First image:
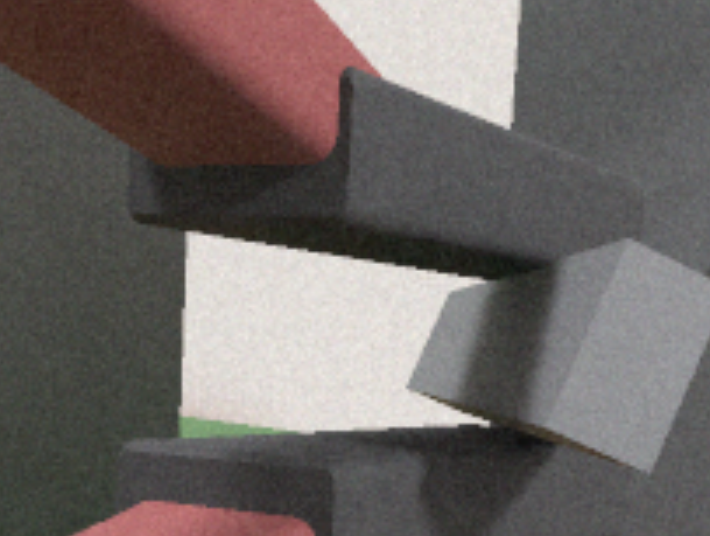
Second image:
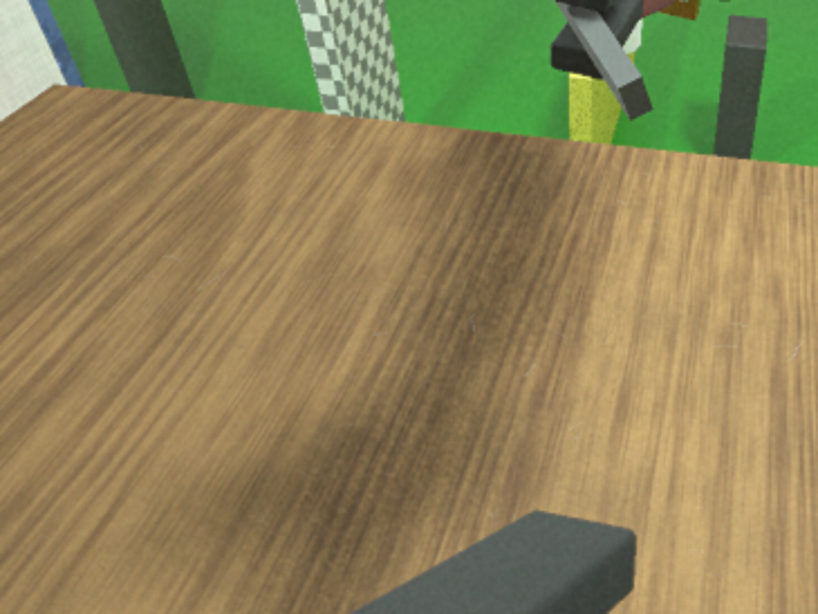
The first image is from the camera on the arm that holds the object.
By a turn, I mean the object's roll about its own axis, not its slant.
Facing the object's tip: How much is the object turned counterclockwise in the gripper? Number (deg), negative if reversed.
21
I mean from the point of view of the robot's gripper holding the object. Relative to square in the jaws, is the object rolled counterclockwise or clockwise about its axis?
clockwise
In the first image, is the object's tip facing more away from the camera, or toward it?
away
